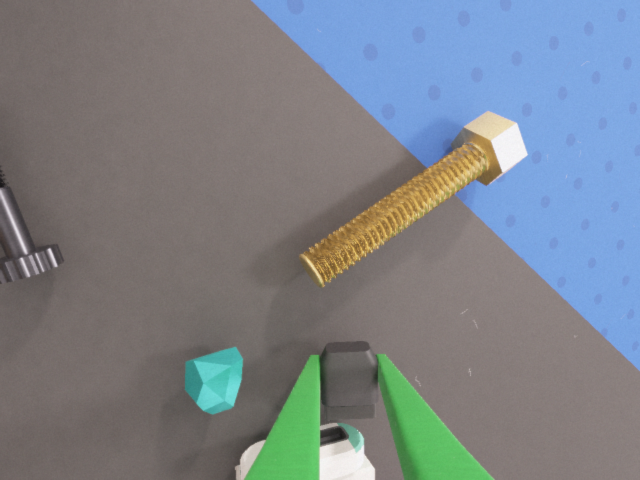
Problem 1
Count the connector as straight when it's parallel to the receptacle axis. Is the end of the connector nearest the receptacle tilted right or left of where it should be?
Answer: right
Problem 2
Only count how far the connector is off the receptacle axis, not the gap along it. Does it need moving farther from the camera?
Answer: No.
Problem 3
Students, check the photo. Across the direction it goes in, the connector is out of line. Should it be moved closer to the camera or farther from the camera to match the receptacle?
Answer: Closer
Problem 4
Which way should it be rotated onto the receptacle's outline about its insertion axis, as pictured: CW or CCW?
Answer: CCW
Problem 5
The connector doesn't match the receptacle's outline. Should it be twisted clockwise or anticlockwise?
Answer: anticlockwise
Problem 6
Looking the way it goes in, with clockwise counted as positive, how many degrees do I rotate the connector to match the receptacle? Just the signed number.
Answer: -21
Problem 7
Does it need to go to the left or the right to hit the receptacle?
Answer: left
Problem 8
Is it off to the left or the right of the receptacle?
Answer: right
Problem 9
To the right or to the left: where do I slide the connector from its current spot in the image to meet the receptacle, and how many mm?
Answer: To the left, 12.3 mm
